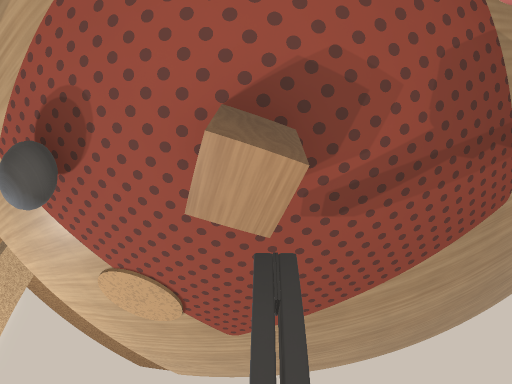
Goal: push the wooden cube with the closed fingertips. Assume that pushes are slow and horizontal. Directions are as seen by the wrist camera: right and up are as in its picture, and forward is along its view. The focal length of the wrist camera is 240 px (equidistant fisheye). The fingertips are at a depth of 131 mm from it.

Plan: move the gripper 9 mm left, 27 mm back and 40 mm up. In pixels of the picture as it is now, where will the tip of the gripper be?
[258, 191]

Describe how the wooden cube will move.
It slides, and turns counterclockwise by about 20° (seen from above).

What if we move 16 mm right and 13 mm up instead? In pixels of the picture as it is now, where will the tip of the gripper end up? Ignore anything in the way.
[303, 239]

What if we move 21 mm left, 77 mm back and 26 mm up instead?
[210, 249]

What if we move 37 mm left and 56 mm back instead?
[179, 304]

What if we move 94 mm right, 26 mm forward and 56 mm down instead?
[385, 310]

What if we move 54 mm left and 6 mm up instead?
[180, 249]

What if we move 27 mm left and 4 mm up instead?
[226, 254]
